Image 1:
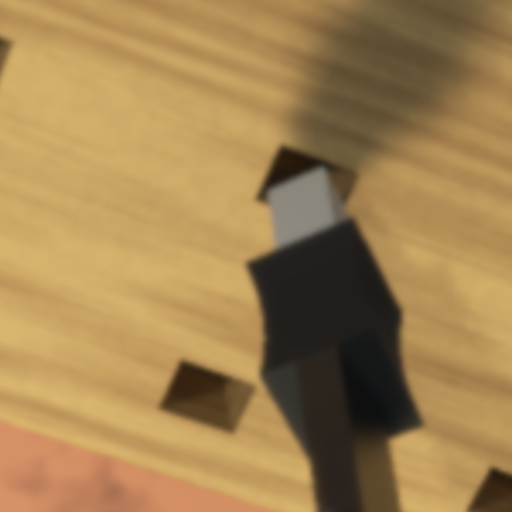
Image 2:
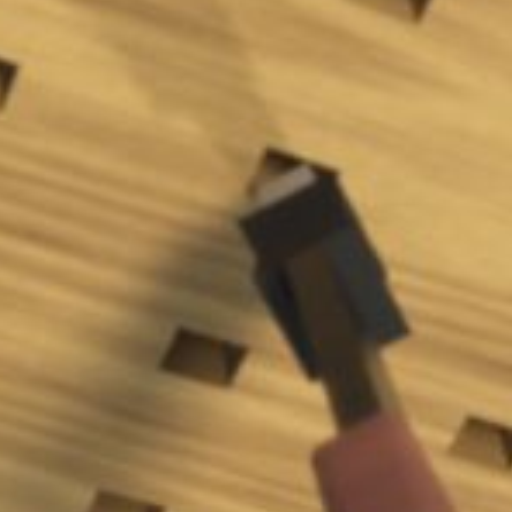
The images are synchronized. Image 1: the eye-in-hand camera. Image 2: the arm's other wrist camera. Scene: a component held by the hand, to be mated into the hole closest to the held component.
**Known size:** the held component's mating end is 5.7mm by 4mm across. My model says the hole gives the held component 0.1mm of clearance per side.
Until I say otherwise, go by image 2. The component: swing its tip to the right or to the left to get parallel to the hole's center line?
right

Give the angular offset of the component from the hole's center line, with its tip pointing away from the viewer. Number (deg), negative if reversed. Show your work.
If it were straight, the component would be seen about 32° from end-on
It's seen about 20° from end-on
Its rear end leans 32 - 20 = 12° toward the viewer, so its tip points away from the viewer
Final answer: 12

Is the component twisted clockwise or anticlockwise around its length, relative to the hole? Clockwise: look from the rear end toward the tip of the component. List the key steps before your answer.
Across its tip, its midline runs from (273, 220) to (323, 195)
Matched to the hole, that would run from (288, 232) to (309, 183)
So it's rolled about 41° clockwise
Final answer: clockwise
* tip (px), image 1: (312, 209)
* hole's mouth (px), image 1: (307, 187)
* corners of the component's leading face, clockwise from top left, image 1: (267, 189), (323, 164), (356, 228), (301, 251)
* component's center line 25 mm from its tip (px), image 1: (353, 468)
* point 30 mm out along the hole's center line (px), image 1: (370, 402)
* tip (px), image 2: (298, 207)
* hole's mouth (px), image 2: (292, 182)
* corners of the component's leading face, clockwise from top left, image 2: (255, 187), (306, 161), (341, 227), (291, 253)
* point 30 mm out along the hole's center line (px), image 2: (339, 431)
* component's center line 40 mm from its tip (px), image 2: (380, 443)
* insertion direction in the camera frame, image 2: [-0.06, -0.60, 0.80]
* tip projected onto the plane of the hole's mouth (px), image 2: (293, 182)
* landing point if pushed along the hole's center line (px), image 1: (306, 187)

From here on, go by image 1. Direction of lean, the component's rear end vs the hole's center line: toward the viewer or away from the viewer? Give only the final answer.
away
